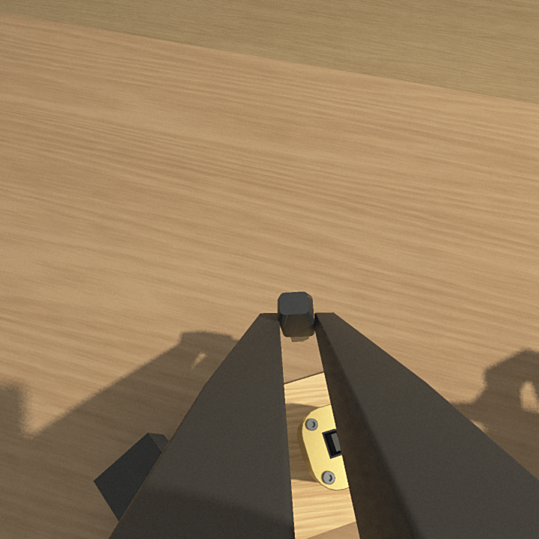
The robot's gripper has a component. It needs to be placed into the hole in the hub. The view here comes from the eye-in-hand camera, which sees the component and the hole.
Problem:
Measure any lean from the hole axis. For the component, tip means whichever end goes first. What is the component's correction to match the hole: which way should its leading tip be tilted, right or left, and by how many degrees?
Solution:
Left, 6.9 degrees

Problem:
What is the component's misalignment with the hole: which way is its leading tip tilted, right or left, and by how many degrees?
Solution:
Right, 6.9 degrees

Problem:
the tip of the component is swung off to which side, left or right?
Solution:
right

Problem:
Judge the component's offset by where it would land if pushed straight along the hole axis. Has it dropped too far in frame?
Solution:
No

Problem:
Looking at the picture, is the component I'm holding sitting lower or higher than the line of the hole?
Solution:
higher

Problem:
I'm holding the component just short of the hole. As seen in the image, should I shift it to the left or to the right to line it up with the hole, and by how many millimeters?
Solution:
To the right, 13.7 mm

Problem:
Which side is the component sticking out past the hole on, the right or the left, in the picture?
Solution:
left

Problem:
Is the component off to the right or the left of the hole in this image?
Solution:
The left

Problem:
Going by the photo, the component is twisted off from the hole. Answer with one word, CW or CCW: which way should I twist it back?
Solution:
CCW

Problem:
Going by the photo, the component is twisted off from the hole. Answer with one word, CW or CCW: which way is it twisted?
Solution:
CW
